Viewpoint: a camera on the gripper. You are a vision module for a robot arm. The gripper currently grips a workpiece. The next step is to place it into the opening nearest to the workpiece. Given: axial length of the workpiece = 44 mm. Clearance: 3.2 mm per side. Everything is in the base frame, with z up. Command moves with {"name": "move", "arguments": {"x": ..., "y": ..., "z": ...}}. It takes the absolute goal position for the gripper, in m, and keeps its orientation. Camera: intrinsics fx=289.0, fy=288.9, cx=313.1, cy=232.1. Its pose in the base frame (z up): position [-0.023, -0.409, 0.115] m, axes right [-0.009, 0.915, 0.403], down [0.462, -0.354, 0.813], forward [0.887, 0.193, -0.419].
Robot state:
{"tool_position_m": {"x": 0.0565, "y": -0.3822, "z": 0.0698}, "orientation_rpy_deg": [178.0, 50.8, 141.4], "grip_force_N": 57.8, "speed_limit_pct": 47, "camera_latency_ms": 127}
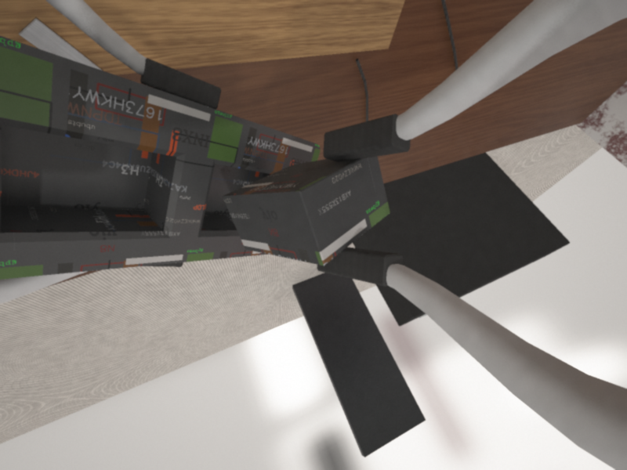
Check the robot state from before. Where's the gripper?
{"x": 0.0565, "y": -0.3822, "z": 0.0698}
